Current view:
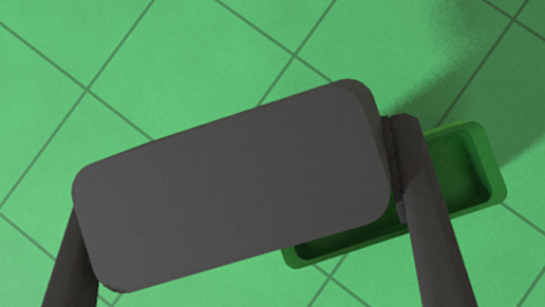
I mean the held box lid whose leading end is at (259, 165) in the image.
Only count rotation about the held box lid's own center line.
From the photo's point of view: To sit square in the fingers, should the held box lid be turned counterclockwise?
No

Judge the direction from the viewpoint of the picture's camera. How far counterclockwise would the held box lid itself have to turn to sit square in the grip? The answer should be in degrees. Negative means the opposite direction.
-5

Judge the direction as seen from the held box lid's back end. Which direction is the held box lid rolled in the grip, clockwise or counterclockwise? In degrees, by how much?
5 degrees counterclockwise

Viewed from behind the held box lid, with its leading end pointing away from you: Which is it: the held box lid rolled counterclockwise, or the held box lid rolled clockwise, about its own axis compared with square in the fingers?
Counterclockwise
